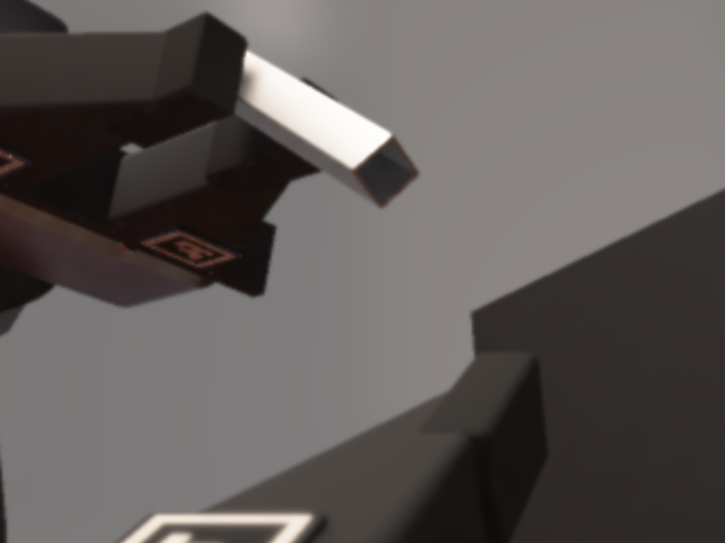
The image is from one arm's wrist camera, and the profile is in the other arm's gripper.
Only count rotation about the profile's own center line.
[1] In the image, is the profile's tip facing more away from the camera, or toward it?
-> Toward
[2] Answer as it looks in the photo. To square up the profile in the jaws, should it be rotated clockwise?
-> No
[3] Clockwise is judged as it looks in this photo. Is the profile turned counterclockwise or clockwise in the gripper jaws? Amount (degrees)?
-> Clockwise, 19°
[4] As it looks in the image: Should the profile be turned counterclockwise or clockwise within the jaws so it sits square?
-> Counterclockwise
